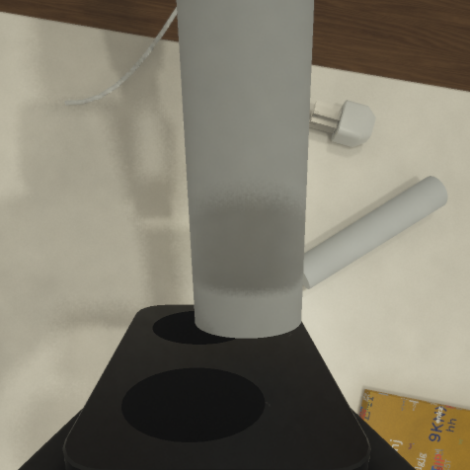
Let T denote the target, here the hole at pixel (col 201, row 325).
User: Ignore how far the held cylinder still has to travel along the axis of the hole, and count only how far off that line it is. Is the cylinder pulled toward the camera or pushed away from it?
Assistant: pulled
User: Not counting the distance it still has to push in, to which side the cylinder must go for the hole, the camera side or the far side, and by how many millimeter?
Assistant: To the far side, 15.9 mm.
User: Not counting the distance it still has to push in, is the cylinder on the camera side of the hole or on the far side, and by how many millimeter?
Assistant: On the camera side, 15.9 mm.
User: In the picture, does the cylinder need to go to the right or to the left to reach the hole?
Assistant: It needs to go to the left.
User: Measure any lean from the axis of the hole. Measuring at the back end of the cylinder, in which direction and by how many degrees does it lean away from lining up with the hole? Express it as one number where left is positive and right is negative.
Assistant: +2.1°
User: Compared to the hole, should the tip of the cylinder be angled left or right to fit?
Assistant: Left.
